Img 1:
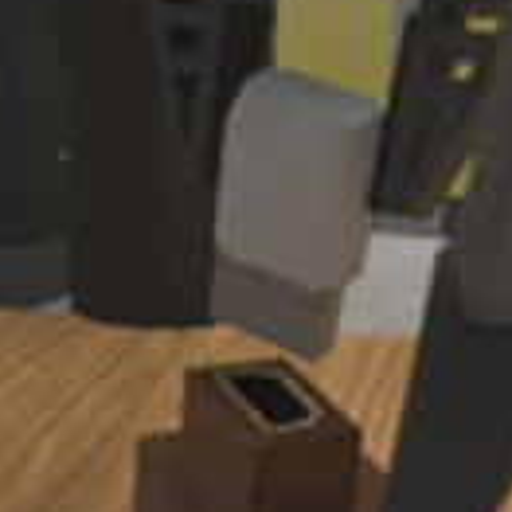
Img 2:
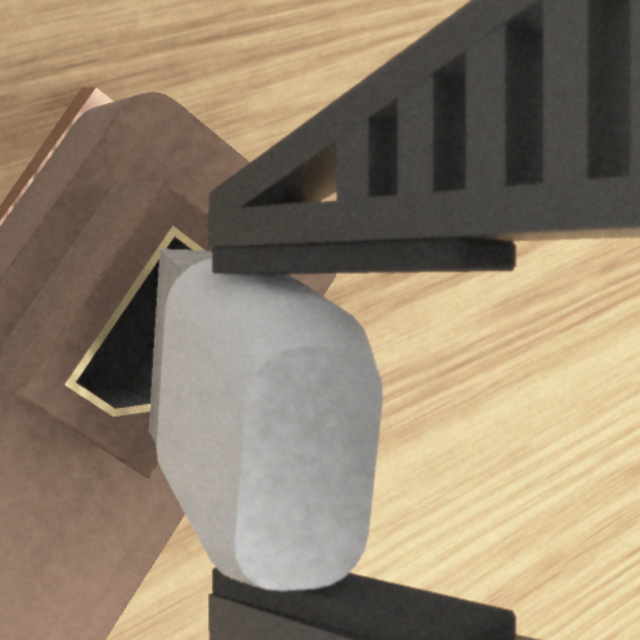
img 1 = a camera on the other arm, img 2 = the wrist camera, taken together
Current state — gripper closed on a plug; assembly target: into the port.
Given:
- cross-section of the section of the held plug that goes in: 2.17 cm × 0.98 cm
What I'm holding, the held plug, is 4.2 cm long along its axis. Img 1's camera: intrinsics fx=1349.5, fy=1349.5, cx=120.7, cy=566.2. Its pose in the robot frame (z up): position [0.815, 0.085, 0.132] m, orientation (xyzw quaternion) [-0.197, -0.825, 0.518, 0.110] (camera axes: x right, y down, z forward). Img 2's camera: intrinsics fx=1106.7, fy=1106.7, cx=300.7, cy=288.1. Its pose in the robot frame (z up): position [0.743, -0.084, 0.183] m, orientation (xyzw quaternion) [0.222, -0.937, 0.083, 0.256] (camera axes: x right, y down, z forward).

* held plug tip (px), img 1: (276, 328)
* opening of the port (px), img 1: (270, 397)
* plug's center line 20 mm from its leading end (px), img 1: (292, 226)
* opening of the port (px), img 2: (157, 330)
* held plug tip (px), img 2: (195, 341)
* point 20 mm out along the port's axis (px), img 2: (218, 347)
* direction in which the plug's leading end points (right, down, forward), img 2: [-0.31, -0.21, 0.93]
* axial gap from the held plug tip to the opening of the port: 13 mm
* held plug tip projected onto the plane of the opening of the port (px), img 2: (157, 330)
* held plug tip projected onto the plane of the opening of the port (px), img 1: (270, 397)

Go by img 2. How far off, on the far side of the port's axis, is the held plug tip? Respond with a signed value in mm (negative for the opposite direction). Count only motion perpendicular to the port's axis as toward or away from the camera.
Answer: 0

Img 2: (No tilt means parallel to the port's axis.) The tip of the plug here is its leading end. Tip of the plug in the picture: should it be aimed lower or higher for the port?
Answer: lower

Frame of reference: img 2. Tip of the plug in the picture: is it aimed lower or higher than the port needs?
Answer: higher

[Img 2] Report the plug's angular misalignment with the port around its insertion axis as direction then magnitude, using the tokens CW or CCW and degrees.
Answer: CCW 34

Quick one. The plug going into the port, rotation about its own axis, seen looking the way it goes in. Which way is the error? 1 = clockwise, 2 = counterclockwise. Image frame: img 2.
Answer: 2

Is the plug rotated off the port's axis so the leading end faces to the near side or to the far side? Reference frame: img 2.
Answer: far side
